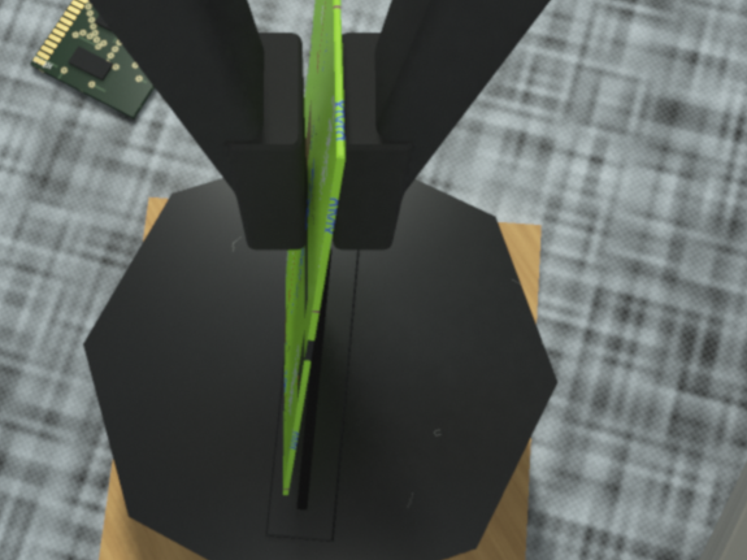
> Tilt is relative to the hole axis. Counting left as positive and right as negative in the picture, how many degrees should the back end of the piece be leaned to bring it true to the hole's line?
8°
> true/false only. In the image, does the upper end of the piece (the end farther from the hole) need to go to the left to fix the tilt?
true
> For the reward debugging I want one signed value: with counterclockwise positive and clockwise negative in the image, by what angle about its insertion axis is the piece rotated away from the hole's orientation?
5°
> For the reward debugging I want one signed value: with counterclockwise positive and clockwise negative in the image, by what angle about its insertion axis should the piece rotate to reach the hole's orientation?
-5°
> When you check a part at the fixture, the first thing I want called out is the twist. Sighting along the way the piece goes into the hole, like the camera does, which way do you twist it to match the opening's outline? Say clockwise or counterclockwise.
clockwise
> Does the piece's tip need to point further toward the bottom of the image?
No
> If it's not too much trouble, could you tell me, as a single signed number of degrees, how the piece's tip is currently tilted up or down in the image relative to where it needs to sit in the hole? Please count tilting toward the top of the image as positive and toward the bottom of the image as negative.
-19°
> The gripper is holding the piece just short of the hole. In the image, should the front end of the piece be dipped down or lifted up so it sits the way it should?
up
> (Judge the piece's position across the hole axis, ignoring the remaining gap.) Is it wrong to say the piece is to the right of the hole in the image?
Yes
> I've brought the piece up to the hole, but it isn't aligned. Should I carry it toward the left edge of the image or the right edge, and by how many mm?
The right edge, 5.1 mm
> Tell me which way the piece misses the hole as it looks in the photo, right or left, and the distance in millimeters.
Left, 5.1 millimeters
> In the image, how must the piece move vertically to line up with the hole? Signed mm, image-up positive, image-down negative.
+0.8 mm
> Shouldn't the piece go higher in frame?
Yes
